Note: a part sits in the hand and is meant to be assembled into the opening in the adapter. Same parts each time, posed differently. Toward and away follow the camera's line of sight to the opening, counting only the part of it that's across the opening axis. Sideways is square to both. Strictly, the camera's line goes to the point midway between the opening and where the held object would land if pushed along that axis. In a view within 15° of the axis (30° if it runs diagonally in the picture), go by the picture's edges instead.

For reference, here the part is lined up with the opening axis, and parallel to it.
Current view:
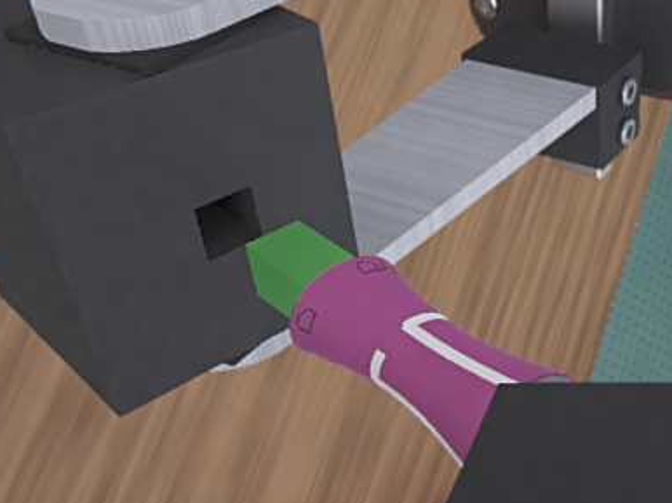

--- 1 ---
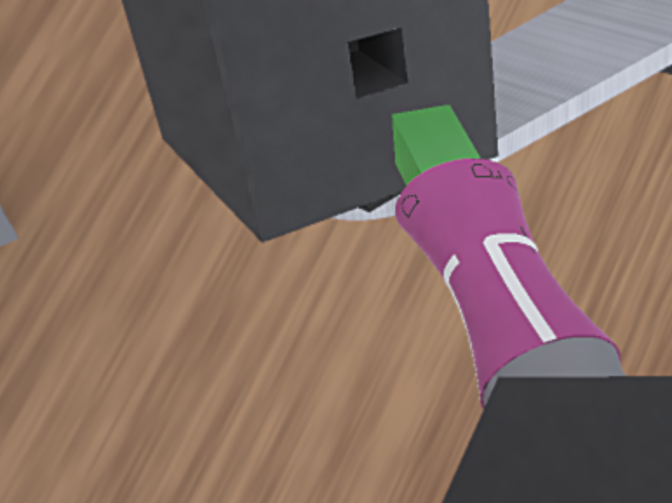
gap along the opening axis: 10.3 mm

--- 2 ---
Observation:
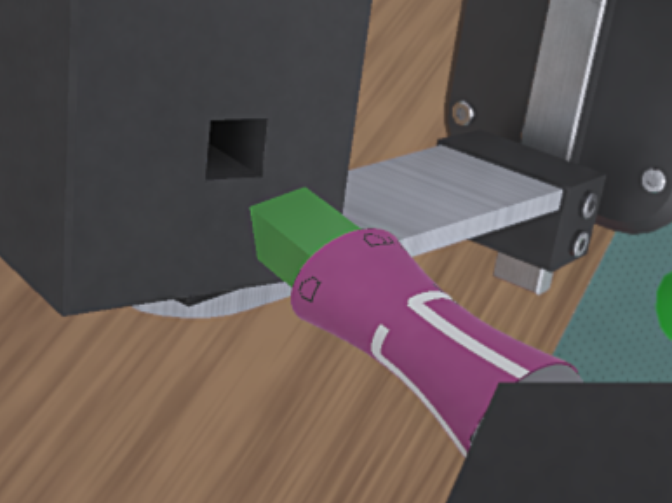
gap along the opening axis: 10.5 mm

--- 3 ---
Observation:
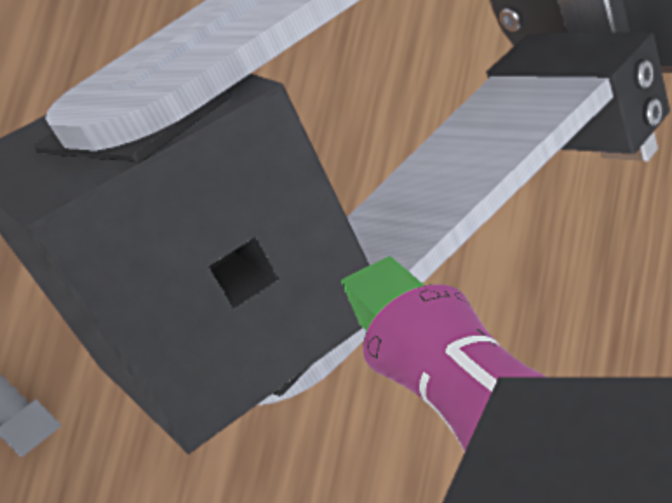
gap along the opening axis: 18.3 mm

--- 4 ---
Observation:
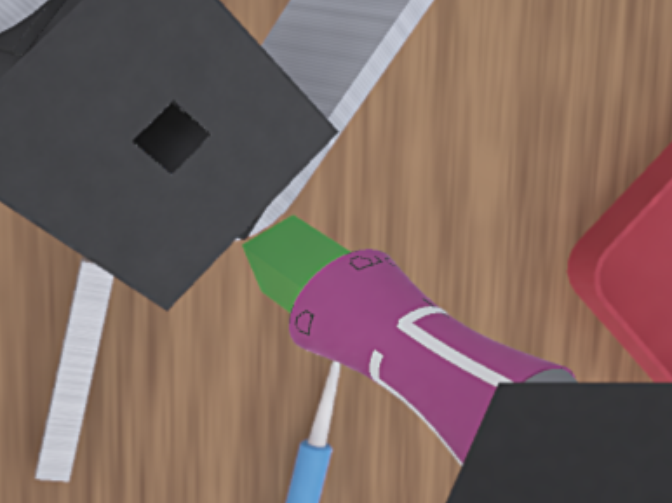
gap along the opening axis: 25.4 mm

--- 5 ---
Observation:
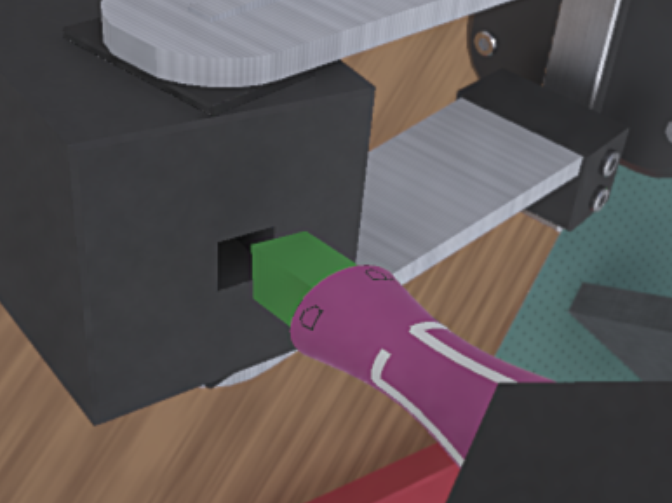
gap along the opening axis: 6.5 mm

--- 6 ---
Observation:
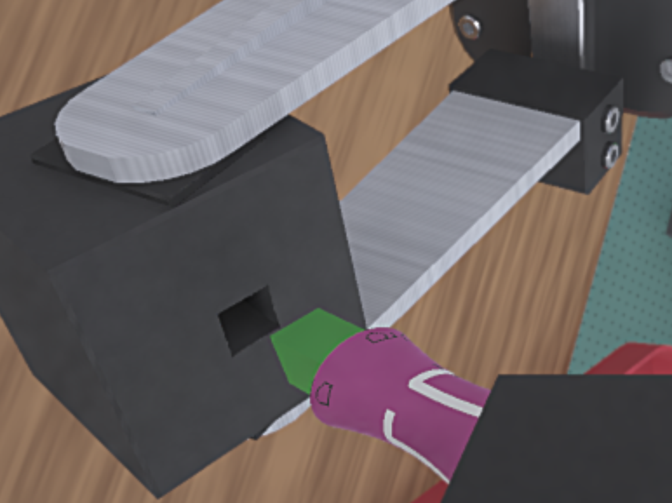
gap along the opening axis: 10.3 mm

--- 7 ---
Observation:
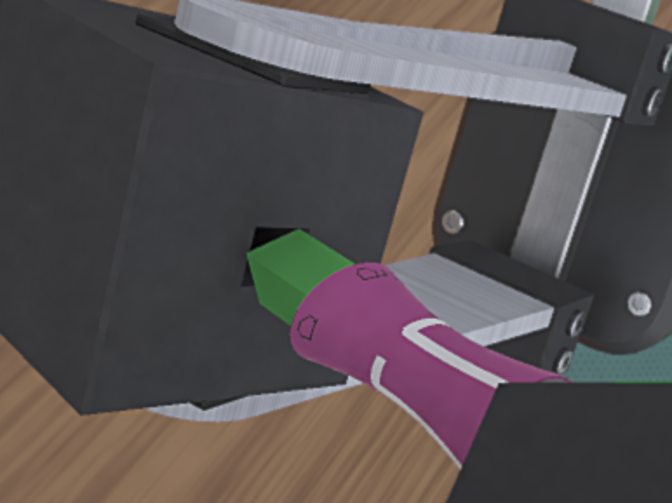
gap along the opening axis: 2.6 mm
